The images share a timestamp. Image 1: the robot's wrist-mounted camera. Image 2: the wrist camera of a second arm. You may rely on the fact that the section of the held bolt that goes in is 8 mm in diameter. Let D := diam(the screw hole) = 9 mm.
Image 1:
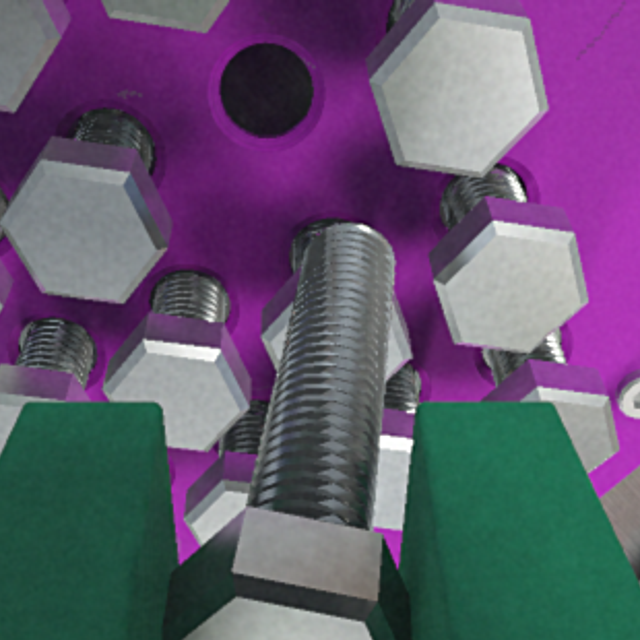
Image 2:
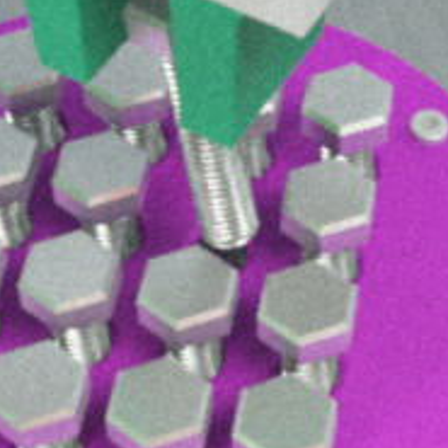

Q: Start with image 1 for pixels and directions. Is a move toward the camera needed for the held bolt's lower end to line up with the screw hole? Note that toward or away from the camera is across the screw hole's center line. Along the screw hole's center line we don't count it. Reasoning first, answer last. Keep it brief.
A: Image 1: tip at [349, 263], screw hole at [266, 95]
Image 2: tip at [229, 227], screw hole at [218, 250]
Let g be the gap along the axis, d the offset away from image 1's camera, and s the offset to the right in image 1
s ≈ 7.0 mm
In image 1 it looks 12.8 mm out along the axis: 0.34 g + 0.94 d - 0.1 s = 12.8
In image 2 it looks 3.0 mm out along the axis: 0.6 g - 0.67 d - 0.43 s = 3.0
Solving: g = 18.6 mm, d = 7.6 mm
Answer: Yes

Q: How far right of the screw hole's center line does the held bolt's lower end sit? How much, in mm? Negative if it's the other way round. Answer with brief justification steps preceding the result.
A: Tip at [349, 263], screw hole at [266, 95]
Gap along the axis ≈ 18.7 mm
Pushed straight in, it lands at [340, 170]
Its miss has a component of 72.4 px right
Scale that way ≈ 10.36 px/mm
Offset = 72.4 / 10.36 = 7.0 mm
Answer: +7.0

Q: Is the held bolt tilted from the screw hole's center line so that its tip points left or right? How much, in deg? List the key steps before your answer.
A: Tip at [349, 263]
30 mm back along its center line: [312, 497]
If it were straight, that would be at [371, 500]
The difference has a component of 59.1 px left
At about 16.02 px/mm, that's 59.1 / 16.02 = 3.7 mm
Its rear end leans asin(3.7 / 30) = 7° that way, so its tip points right
Answer: Right, 7 degrees

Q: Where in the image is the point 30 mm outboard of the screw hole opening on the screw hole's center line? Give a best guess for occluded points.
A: [259, 249]

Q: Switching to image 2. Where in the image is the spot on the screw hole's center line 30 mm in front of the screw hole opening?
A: [209, 119]

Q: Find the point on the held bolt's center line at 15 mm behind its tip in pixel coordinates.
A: [213, 153]

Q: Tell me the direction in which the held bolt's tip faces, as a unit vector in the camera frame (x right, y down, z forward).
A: [0.11, 0.70, 0.71]

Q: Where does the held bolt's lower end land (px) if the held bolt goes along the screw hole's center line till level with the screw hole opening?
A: [234, 305]
